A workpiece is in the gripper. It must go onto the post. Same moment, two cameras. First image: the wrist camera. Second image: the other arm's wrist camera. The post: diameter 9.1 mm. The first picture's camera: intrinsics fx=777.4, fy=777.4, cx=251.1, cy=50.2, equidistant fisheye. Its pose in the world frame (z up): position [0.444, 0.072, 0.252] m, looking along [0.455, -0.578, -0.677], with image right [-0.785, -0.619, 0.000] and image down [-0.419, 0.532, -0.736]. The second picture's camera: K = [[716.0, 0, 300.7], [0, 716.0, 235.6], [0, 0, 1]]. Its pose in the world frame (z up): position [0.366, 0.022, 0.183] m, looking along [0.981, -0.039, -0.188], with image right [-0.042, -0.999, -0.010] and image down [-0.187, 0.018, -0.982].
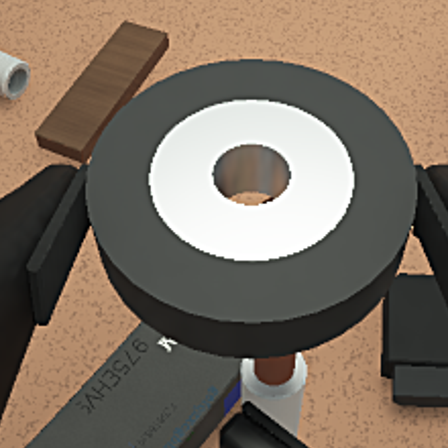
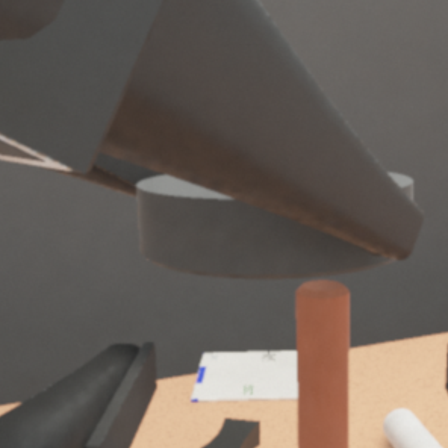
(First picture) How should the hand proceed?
Move the workpiece 0.47 cm to the right and 0.61 cm further from the camera. Then guide it straight on.
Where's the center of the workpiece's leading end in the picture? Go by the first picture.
(251, 221)
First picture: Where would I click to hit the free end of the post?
(282, 215)
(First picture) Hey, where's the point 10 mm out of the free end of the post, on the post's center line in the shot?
(284, 176)
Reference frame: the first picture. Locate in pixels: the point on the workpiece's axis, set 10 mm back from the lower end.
(251, 179)
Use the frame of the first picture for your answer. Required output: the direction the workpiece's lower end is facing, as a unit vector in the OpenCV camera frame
[0.00, 0.73, 0.68]
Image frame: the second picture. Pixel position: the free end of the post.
(322, 285)
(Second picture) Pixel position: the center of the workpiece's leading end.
(276, 246)
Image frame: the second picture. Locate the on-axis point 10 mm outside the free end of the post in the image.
(322, 227)
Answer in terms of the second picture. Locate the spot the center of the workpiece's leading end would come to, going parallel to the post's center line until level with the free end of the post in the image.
(277, 285)
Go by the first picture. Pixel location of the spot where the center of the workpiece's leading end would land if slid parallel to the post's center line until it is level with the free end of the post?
(251, 246)
